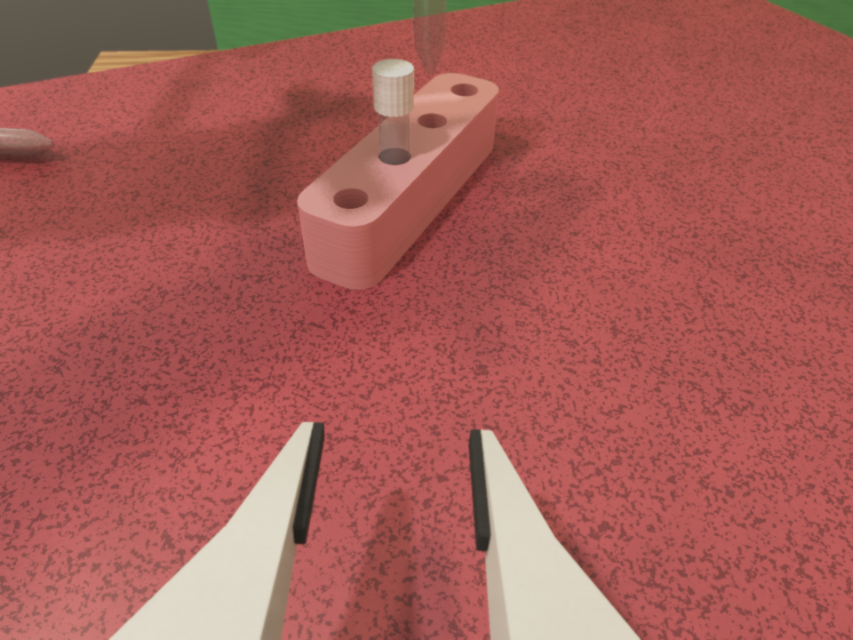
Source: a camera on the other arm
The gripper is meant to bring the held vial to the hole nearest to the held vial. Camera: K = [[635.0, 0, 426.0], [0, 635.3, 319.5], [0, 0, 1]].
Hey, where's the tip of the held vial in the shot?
(430, 72)

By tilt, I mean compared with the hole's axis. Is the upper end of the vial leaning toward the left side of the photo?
Yes

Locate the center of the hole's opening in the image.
(432, 120)

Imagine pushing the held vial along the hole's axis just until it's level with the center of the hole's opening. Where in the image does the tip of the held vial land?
(429, 126)

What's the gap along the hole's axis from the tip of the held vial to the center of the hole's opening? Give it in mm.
23.2 mm

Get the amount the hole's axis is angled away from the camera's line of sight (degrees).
62

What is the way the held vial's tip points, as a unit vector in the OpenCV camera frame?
[0.02, 0.67, 0.74]

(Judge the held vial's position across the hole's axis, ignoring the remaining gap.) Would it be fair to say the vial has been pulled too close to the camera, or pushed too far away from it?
pulled

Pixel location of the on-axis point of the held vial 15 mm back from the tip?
(430, 35)

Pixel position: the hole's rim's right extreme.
(447, 121)

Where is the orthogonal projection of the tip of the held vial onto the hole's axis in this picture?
(433, 67)

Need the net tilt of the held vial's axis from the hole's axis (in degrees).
3
